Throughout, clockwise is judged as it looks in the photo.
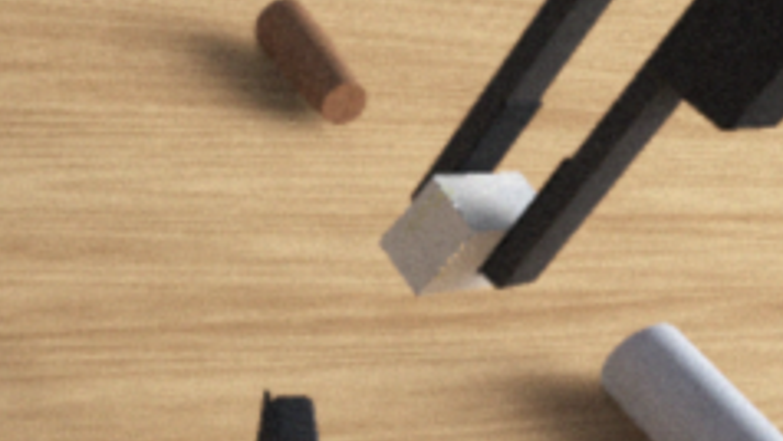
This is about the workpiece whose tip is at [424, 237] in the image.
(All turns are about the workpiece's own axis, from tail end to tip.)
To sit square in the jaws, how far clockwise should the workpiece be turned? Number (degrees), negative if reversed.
-6
